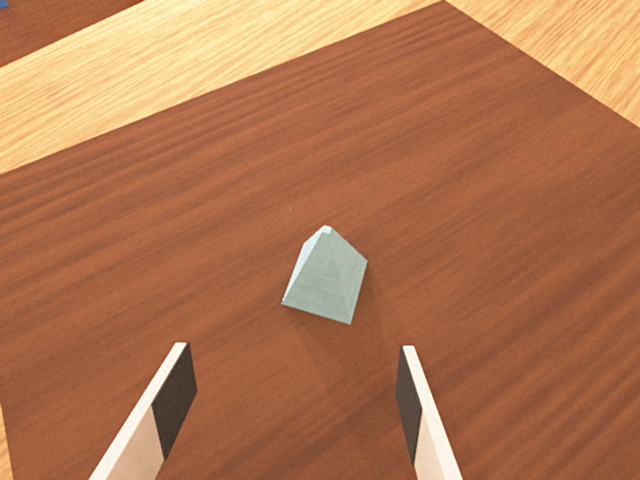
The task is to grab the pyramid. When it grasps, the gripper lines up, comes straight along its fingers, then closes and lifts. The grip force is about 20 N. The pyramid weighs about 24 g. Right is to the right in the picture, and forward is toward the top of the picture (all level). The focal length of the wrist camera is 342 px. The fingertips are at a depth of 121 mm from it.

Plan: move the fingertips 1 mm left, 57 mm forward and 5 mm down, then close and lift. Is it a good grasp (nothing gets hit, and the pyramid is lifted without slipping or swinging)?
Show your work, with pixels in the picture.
Open fingertips: [217, 234] and [378, 235]
Their height above the table: 37 mm
Way in: clear.
The fingers overlap it by 18 mm from their tips.
Width at the pads: 19 mm
Once gripped, the pads press on it about 20° from head-on.
Weight: about 24 g
Center of mass: [325, 270]
The pads can hold that.
Answer: Yes

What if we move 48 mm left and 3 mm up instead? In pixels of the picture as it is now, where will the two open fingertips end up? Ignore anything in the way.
[54, 365] and [260, 369]

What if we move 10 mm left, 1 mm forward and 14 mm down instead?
[181, 368] and [365, 371]

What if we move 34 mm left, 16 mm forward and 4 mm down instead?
[117, 323] and [302, 326]

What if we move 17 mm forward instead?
[201, 320] and [392, 323]
